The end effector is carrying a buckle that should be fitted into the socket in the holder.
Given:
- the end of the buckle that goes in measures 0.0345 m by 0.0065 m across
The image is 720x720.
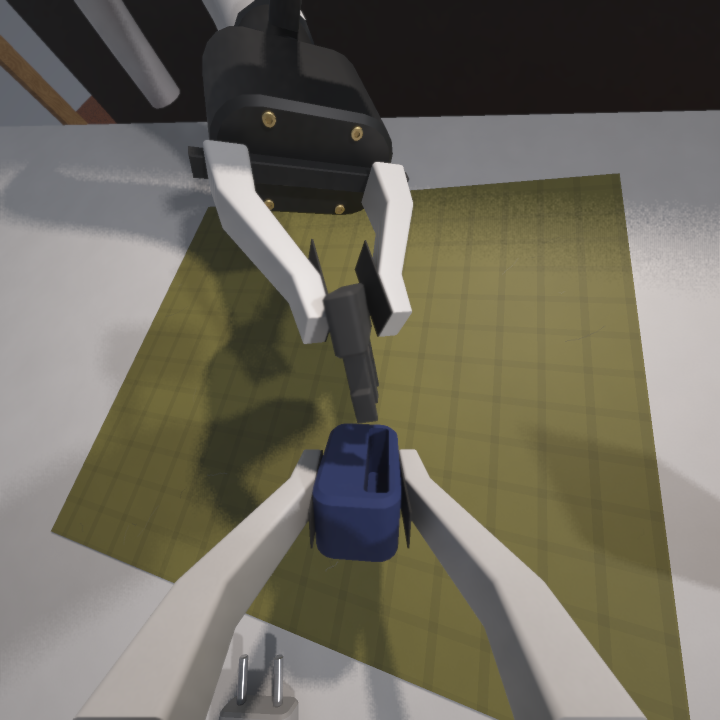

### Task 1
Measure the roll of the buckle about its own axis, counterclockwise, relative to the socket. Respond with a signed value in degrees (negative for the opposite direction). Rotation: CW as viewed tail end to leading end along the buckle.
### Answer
1
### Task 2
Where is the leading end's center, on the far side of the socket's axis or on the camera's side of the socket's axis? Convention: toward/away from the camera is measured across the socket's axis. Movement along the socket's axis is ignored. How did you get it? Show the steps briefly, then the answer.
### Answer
Leading end at (369, 400), socket at (377, 455)
Gap along the axis ≈ 18.4 mm
Pushed straight in, it lands at (369, 444)
Its miss has a component of 10.7 px away from the camera
Scale that way ≈ 1.66 px/mm
Offset = 10.7 / 1.66 = 6.4 mm
Answer: Far side
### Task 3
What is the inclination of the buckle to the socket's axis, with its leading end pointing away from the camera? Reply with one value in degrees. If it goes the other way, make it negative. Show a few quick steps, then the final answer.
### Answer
Leading end at (369, 400)
30 mm back along its center line: (352, 319)
If it were straight, that would be at (370, 318)
The difference has a component of 0.6 px away from the camera
At about 0.63 px/mm, that's 0.6 / 0.63 = 1.0 mm
Its tail end leans asin(1.0 / 30) = 2° that way, so its leading end points towards the camera
Answer: -2
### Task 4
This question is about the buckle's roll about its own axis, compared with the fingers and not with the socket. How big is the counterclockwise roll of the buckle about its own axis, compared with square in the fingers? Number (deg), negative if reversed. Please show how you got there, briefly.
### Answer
Across its leading end, its midline runs from (360, 402) to (378, 399)
Square in the fingers, that would run from (361, 403) to (377, 397)
So it's rolled about 26° clockwise
Answer: -26
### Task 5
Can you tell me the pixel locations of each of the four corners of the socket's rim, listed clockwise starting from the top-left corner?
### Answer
(369, 427), (388, 428), (389, 493), (363, 491)
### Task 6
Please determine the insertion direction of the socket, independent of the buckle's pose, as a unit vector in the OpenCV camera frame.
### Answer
[0.00, 0.94, 0.33]
